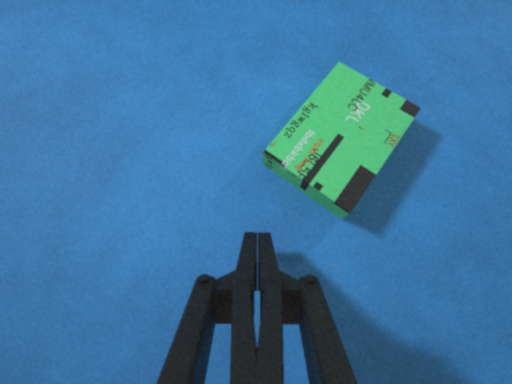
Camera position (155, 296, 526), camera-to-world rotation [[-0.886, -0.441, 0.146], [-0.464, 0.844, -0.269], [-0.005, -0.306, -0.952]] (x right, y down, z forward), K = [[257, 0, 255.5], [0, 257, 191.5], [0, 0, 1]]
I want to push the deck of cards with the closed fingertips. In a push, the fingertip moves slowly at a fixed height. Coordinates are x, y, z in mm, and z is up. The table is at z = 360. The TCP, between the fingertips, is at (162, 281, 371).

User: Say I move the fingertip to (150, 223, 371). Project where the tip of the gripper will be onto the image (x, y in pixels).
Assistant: (314, 173)

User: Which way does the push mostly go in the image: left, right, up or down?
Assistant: up

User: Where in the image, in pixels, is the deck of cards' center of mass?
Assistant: (340, 136)

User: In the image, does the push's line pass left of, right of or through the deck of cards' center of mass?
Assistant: Through it

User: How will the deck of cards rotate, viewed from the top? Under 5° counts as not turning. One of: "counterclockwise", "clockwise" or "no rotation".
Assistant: no rotation

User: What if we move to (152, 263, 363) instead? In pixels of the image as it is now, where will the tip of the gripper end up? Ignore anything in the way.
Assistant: (284, 228)

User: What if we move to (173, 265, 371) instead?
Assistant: (253, 213)
